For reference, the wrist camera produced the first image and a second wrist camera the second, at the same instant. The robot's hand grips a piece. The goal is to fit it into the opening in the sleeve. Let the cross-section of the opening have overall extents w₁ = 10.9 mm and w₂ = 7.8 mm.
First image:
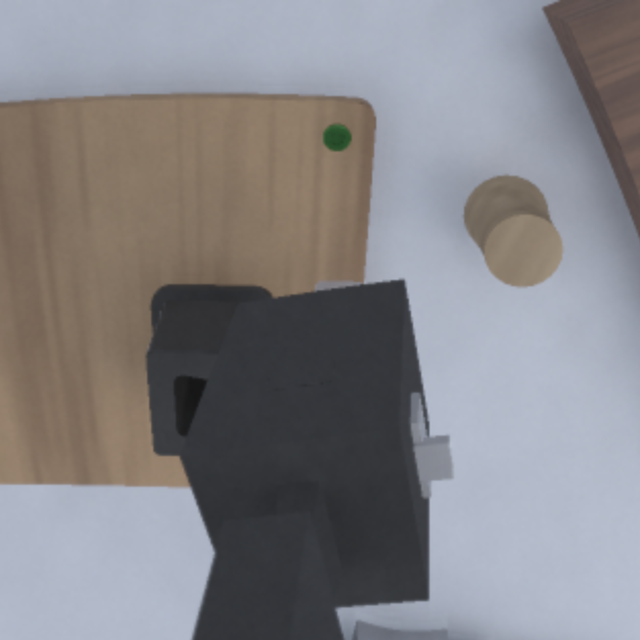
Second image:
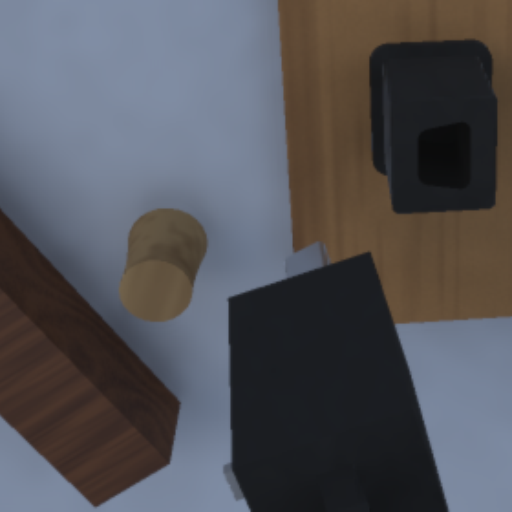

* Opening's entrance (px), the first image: [201, 407]
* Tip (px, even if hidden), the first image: [346, 308]
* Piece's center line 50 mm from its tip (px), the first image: [307, 550]
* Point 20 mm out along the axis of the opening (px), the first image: [183, 489]
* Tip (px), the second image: [311, 271]
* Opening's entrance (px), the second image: [444, 156]
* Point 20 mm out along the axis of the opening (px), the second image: [463, 224]
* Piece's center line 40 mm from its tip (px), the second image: [341, 459]
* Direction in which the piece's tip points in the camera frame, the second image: [-0.17, -0.36, 0.92]
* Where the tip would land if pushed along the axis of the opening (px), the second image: [311, 267]
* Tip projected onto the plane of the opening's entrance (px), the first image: [345, 305]
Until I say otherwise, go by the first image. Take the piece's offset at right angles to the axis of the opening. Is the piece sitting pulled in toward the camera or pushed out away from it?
Pulled in toward the camera, 19.1 mm.
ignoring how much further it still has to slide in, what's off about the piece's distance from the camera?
it's too close
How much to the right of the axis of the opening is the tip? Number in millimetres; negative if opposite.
18.8
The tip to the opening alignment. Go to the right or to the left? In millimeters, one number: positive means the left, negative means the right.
18.8
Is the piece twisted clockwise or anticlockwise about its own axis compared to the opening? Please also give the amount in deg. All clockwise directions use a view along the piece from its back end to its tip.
Anticlockwise, 14°
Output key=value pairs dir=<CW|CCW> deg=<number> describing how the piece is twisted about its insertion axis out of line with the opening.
dir=CCW deg=14
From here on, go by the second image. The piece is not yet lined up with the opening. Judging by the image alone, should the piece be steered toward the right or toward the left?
Toward the right
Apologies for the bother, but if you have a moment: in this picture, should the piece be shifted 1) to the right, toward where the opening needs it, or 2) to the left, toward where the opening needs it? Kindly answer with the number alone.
1
